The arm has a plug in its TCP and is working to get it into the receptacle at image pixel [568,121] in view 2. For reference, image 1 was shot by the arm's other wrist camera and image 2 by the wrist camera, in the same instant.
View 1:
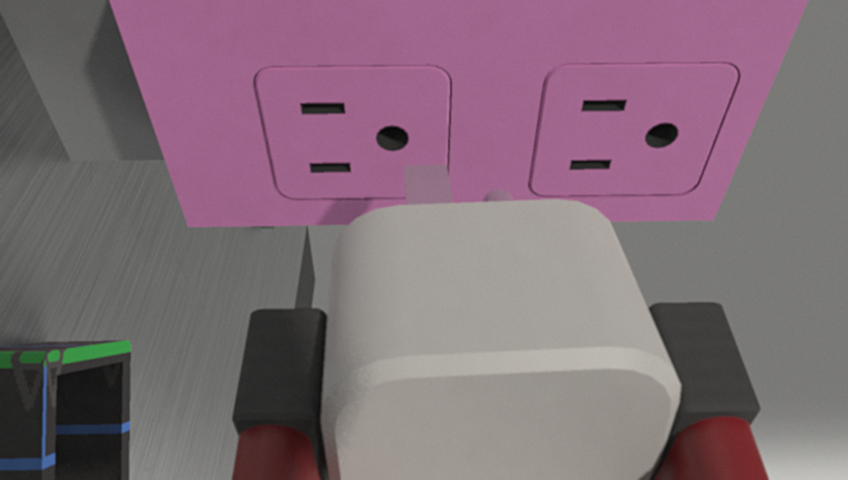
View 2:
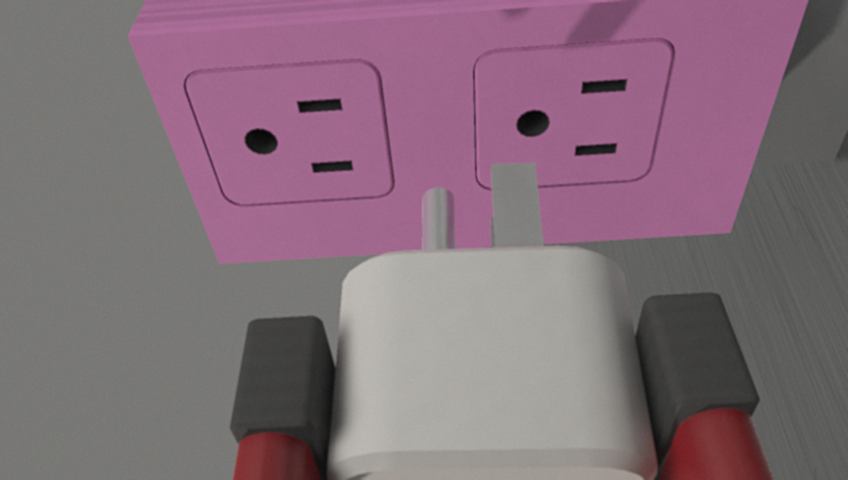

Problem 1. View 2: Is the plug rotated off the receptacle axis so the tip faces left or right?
right

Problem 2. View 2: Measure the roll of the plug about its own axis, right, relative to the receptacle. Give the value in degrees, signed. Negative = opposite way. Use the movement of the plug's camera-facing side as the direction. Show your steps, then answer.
Across its tip, its midline runs from (423, 195) to (531, 191)
Matched to the receptacle, that would run from (423, 195) to (531, 191)
So it's rolled about 0°
Answer: 0

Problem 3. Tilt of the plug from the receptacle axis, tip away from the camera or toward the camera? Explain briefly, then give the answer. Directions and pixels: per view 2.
Tip at (477, 193)
30 mm back along its center line: (484, 376)
If it were straight, that would be at (494, 357)
The difference has a component of 21.4 px away from the camera
At about 4.62 px/mm, that's 21.4 / 4.62 = 4.6 mm
Its back end leans asin(4.6 / 30) = 9° that way, so its tip points toward the camera
Answer: toward

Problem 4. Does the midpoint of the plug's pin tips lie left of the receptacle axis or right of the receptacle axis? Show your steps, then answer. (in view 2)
Tip at (477, 193), receptacle at (568, 121)
Gap along the axis ≈ 15.8 mm
Pushed straight in, it lands at (470, 130)
Its miss has a component of 98.0 px left
Scale that way ≈ 6.11 px/mm
Offset = 98.0 / 6.11 = 16.0 mm
Answer: left

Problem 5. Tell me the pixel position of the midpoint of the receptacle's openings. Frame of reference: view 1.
(357, 138)

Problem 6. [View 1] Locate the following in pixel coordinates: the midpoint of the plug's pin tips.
(458, 202)

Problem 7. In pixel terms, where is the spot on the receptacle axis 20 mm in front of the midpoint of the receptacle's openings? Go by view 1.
(351, 225)

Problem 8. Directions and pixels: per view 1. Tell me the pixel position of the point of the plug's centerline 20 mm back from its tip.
(473, 289)

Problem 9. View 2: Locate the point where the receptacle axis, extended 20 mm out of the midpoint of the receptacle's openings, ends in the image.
(589, 203)

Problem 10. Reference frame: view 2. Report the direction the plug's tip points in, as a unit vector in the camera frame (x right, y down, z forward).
[0.01, -0.83, 0.56]

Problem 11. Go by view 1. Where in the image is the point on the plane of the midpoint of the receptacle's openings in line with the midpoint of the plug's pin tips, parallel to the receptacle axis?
(454, 135)
